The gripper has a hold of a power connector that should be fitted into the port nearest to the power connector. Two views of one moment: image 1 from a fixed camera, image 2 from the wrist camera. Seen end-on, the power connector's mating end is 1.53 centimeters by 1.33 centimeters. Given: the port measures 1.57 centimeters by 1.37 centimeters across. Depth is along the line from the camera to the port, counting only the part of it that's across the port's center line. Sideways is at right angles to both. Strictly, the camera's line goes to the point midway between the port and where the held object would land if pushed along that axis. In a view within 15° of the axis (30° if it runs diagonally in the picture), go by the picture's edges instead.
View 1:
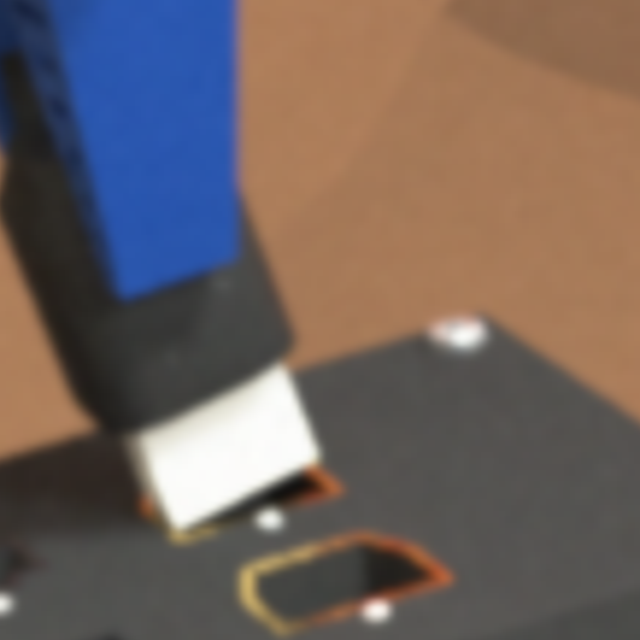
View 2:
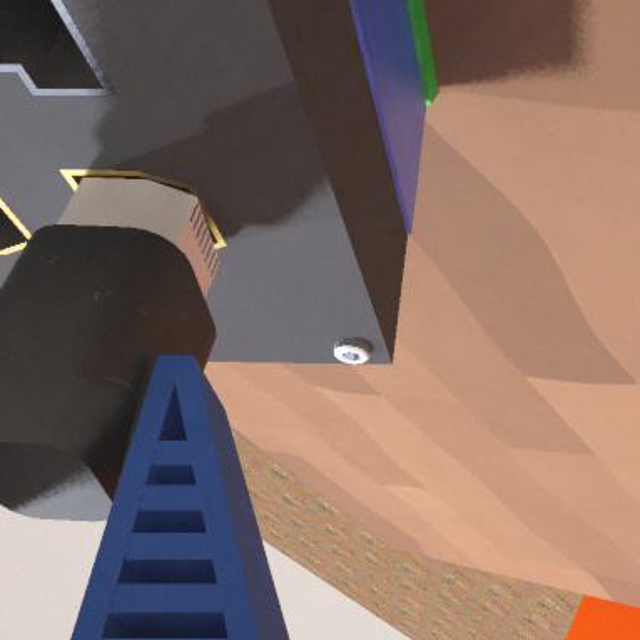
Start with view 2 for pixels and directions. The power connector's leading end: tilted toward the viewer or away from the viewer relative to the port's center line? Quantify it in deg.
10° away
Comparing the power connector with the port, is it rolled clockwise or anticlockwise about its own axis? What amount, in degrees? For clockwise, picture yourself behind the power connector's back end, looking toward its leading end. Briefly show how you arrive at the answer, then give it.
Across its leading end, its midline runs from (106, 224) to (209, 228)
Matched to the port, that would run from (107, 225) to (208, 227)
So it's rolled about 2° clockwise
Final answer: 2° clockwise
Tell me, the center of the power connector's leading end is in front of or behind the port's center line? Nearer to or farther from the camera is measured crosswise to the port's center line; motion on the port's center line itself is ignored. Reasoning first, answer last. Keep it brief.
View 2: leading end at (157, 226), port at (151, 216)
View 1: leading end at (223, 471), port at (232, 491)
Let g be the gap along the axis, d the offset away from view 2's camera, and s the offset to the right in view 2
s ≈ 1.0 mm
In view 2 it looks 1.0 mm out along the axis: 0.83 g + 0.56 d = 1.0
In view 1 it looks -0.5 mm across the axis (right is positive): 0.98 d + 0.21 s = -0.5
Solving: g = 1.7 mm, d = -0.7 mm
Final answer: In front
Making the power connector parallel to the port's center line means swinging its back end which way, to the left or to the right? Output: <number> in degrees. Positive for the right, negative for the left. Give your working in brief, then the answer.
Leading end at (157, 226)
30 mm back along its center line: (72, 412)
If it were straight, that would be at (99, 441)
The difference has a component of 33.1 px to the left
At about 10.02 px/mm, that's 33.1 / 10.02 = 3.3 mm
Its back end leans asin(3.3 / 30) = 6° that way, so its leading end points to the right
Final answer: 6
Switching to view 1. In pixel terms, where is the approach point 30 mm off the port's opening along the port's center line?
(183, 201)
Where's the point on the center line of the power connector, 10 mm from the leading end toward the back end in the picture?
(189, 384)
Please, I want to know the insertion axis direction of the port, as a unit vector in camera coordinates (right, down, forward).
[0.16, 0.87, 0.48]
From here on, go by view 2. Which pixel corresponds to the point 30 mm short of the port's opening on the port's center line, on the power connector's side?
(93, 427)
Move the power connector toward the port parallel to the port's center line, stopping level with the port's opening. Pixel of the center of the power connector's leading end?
(160, 215)
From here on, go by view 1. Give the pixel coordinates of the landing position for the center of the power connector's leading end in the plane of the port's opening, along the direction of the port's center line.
(226, 487)
